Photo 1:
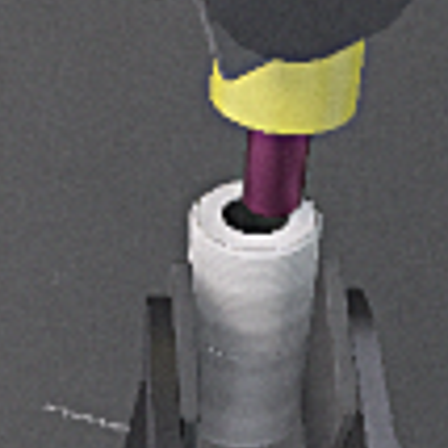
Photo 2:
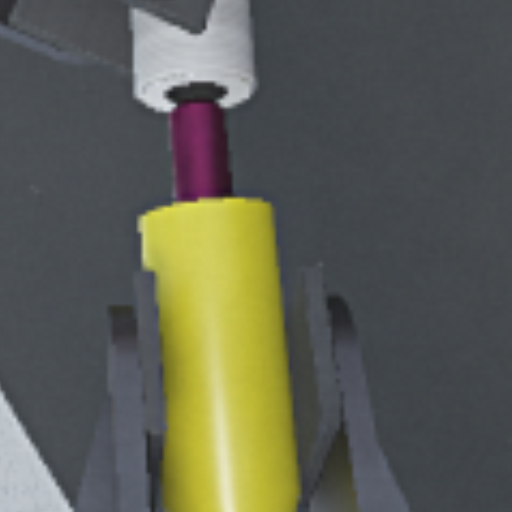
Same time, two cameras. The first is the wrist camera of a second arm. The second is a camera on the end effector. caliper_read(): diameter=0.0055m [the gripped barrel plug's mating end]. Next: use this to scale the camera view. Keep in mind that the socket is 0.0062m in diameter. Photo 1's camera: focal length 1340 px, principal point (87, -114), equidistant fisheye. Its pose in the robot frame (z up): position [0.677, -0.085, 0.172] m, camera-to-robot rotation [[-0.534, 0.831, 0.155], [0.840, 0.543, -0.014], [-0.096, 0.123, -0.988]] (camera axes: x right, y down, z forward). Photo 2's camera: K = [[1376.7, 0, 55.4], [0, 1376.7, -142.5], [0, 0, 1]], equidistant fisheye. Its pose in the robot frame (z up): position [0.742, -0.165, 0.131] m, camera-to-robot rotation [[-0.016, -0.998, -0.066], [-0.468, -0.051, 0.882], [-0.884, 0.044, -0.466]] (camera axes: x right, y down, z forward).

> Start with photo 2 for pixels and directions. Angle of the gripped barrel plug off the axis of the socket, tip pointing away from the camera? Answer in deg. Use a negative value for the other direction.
-4
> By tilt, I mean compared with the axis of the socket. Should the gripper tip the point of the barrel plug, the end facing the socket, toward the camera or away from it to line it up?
Away from it
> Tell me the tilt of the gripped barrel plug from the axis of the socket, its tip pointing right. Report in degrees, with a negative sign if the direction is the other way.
-2
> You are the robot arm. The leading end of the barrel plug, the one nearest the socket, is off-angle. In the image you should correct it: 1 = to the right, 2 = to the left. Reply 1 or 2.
1
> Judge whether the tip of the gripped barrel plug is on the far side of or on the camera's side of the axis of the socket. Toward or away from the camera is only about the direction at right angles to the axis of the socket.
Far side
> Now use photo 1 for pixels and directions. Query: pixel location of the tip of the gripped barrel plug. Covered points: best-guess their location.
(270, 206)
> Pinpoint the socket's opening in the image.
(256, 214)
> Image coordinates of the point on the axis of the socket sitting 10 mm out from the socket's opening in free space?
(262, 119)
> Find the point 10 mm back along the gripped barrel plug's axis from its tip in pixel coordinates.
(282, 108)
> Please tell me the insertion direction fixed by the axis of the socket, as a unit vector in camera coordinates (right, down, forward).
[0.01, 0.93, 0.38]
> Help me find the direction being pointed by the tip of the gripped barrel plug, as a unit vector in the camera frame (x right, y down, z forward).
[-0.04, 0.95, 0.32]
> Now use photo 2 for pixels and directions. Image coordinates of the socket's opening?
(196, 93)
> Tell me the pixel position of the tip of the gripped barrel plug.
(195, 103)
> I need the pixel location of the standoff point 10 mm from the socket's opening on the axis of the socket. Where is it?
(202, 193)
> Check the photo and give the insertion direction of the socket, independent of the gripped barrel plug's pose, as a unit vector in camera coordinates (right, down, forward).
[-0.02, -0.86, 0.51]
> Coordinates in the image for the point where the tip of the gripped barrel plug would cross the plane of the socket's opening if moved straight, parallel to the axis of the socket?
(195, 98)
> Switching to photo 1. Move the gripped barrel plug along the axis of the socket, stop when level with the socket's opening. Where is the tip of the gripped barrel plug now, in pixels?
(270, 211)
